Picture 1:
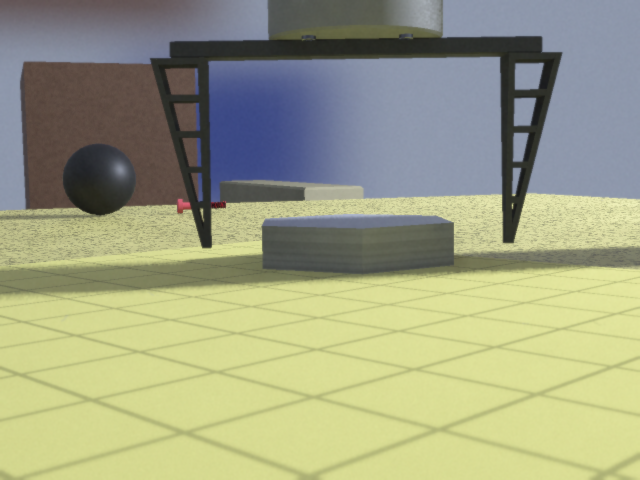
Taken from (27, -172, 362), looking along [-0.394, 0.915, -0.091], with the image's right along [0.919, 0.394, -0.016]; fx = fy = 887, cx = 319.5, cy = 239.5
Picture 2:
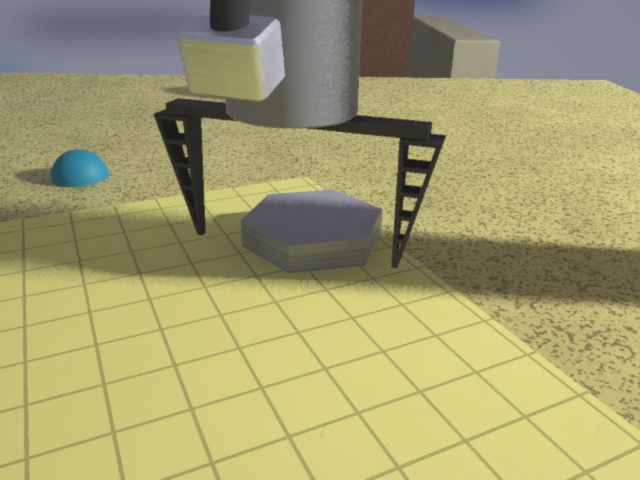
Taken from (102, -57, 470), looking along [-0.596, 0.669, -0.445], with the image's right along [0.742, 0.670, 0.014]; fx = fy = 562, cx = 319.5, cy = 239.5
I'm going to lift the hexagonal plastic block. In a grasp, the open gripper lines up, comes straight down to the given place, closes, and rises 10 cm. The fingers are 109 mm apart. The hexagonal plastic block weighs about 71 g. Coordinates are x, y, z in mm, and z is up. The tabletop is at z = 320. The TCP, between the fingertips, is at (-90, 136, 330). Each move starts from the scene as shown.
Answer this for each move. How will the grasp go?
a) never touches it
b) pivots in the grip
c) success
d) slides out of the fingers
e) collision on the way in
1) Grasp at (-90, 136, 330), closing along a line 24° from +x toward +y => d
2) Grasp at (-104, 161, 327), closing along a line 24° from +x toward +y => c
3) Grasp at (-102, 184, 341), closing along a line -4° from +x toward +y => a
